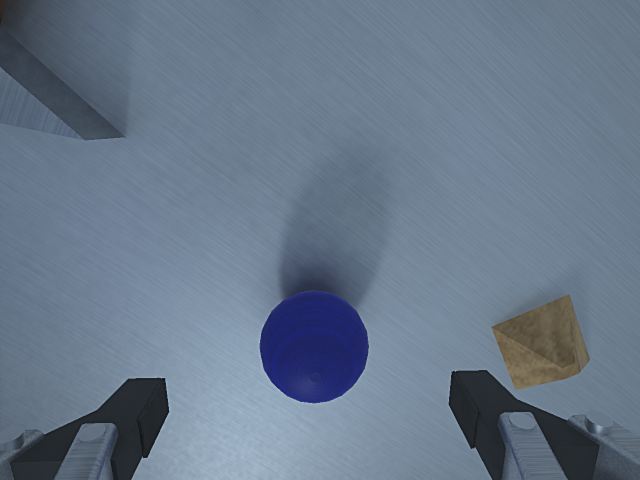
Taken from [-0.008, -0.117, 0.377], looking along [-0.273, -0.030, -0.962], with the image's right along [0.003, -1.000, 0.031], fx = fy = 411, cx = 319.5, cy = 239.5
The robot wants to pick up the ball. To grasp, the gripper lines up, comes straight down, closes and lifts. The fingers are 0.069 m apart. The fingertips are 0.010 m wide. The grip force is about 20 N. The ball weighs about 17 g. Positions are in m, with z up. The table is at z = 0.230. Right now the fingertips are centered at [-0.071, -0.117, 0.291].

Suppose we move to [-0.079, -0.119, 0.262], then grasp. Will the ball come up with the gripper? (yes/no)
no

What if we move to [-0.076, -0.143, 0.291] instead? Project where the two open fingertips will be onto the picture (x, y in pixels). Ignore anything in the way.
[275, 408] and [550, 401]
